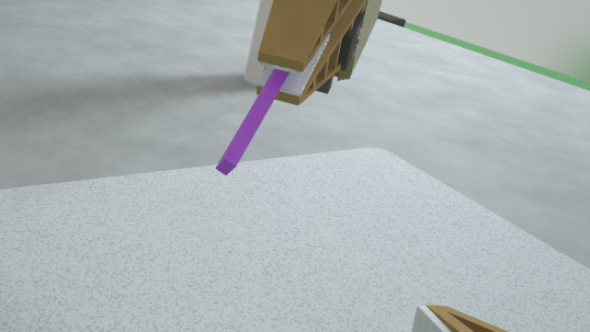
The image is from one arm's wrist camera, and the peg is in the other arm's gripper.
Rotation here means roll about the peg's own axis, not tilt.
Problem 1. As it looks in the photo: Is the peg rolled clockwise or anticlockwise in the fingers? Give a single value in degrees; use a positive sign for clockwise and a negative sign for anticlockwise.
+29
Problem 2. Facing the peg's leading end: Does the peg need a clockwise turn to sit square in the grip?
No
